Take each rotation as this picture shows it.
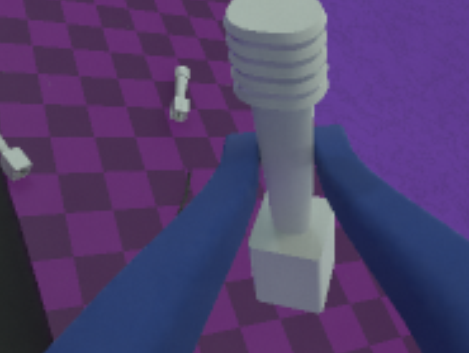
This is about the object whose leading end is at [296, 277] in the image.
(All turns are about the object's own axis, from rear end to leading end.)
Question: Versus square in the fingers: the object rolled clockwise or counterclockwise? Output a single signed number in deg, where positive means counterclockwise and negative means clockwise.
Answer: -18
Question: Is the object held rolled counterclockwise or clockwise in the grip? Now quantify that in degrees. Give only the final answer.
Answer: 18° clockwise
